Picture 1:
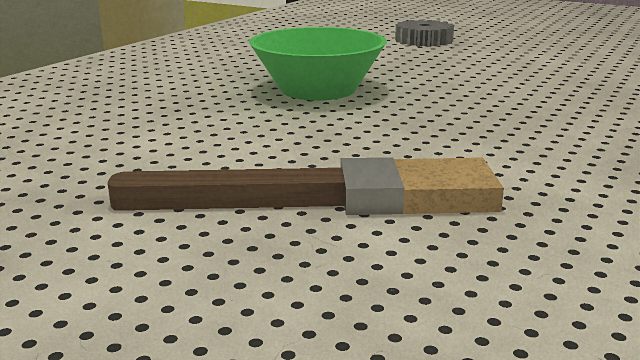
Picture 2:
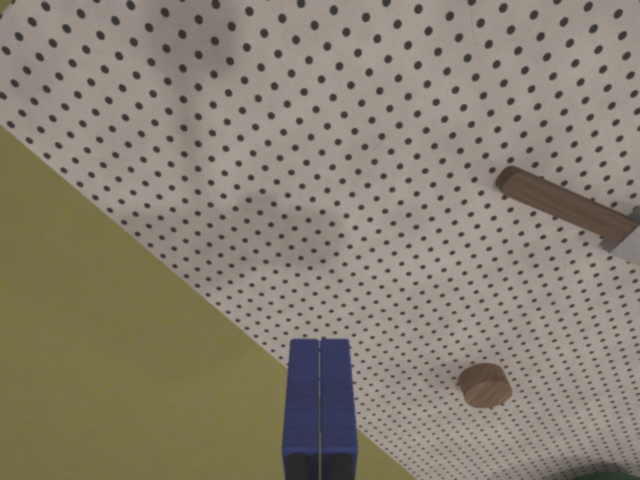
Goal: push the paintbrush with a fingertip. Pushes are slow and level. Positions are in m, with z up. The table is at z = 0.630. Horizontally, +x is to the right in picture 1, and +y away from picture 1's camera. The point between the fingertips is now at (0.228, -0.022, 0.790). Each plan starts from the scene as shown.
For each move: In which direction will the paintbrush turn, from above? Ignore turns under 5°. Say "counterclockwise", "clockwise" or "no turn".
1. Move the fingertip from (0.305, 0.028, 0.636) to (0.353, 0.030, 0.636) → no turn
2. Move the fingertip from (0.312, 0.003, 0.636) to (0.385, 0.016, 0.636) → no turn
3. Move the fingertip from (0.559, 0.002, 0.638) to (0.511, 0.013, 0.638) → no turn
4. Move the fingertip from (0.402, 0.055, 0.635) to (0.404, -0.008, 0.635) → counterclockwise
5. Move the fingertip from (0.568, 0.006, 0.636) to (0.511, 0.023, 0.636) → no turn
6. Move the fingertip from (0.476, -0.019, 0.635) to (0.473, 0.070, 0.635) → counterclockwise
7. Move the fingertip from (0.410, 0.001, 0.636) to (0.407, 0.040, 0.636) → clockwise
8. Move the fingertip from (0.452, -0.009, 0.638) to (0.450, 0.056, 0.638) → counterclockwise
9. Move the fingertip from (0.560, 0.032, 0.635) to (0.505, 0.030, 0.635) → no turn
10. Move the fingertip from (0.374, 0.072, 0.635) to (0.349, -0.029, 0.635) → counterclockwise
